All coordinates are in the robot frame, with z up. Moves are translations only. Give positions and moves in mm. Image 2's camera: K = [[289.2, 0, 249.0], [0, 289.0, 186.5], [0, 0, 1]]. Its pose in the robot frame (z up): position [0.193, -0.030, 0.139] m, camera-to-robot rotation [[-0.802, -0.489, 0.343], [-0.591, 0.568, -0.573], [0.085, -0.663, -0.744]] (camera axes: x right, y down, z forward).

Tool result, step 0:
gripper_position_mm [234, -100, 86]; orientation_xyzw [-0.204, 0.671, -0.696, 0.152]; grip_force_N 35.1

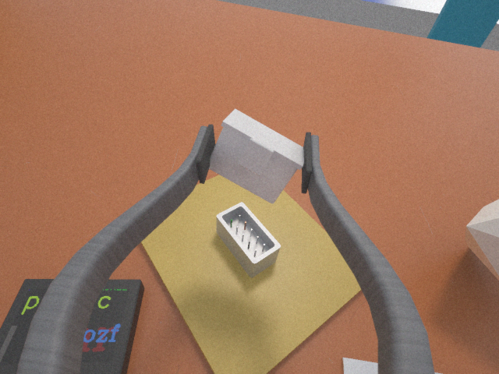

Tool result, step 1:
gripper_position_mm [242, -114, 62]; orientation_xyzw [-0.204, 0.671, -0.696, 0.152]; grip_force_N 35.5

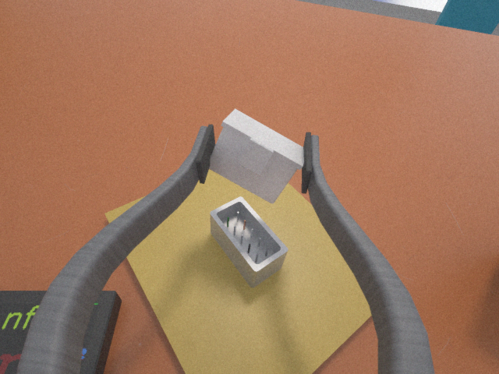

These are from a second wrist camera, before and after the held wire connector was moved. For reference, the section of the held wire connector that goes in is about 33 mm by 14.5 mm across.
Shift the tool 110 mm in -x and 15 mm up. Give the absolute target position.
[132, -114, 77]
